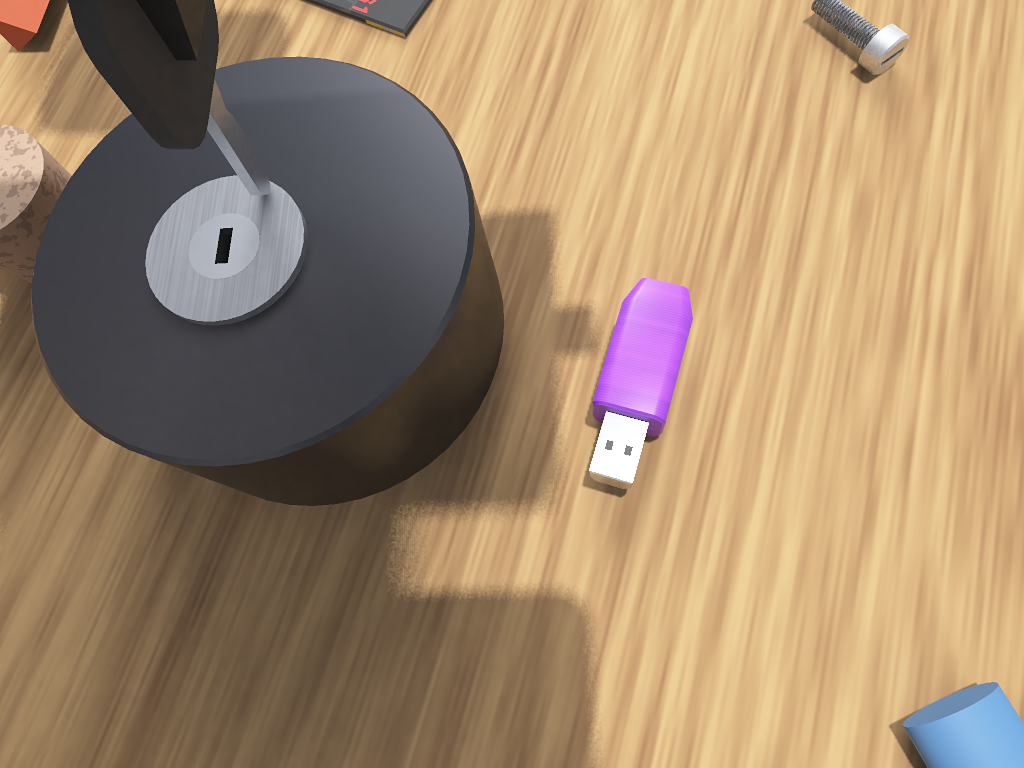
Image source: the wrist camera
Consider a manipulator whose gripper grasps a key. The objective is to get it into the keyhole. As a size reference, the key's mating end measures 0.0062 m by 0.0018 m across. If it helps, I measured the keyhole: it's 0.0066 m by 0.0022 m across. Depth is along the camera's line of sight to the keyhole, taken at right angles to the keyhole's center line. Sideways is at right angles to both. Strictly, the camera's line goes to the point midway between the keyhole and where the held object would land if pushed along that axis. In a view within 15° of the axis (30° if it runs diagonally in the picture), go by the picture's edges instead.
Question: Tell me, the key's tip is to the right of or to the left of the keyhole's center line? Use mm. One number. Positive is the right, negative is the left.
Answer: 11.1
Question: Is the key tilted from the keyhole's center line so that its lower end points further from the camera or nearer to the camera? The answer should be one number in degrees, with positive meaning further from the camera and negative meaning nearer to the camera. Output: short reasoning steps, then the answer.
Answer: Lower end at (264, 188)
20 mm back along its center line: (215, 110)
If it were straight, that would be at (200, 105)
The difference has a component of 11.8 px nearer to the camera
At about 5.48 px/mm, that's 11.8 / 5.48 = 2.2 mm
Its rear end leans asin(2.2 / 20) = 6° that way, so its lower end points further from the camera
=> 6
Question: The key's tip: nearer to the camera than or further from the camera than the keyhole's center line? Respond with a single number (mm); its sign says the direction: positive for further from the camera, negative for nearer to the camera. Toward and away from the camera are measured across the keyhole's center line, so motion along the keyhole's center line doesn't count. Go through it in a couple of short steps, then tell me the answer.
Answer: Lower end at (264, 188), keyhole at (224, 245)
Gap along the axis ≈ 0.3 mm
Pushed straight in, it lands at (265, 189)
Its miss has a component of 18.9 px further from the camera
Scale that way ≈ 4.92 px/mm
Offset = 18.9 / 4.92 = 3.8 mm
=> 3.8
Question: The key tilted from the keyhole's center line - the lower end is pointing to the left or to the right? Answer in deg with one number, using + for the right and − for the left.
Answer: -3
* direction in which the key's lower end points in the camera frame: [0.00, 0.28, 0.96]
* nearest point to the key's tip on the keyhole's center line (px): (223, 244)
